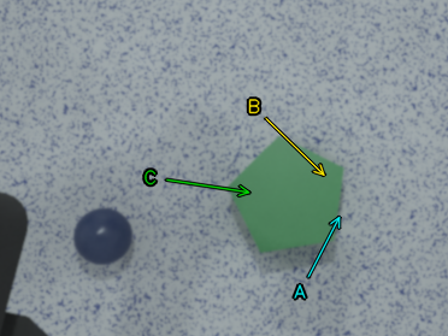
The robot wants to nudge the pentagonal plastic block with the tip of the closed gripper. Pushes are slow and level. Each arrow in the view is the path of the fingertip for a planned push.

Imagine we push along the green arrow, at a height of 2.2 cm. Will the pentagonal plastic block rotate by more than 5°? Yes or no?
No

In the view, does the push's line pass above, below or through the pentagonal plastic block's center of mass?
Through it
